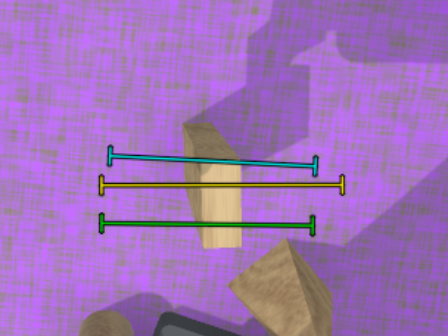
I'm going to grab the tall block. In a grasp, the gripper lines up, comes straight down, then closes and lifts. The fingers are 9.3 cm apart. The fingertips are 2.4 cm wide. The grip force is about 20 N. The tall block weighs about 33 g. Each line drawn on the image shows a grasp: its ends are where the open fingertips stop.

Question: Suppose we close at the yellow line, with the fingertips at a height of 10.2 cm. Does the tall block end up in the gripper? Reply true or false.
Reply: false
